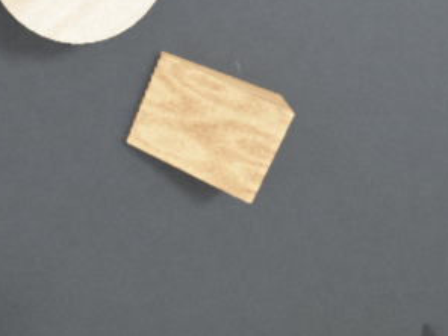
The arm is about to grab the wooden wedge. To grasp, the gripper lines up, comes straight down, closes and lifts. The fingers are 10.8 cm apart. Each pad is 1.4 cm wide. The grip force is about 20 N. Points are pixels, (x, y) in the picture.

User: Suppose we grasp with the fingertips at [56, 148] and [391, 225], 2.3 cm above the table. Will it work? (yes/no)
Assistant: no
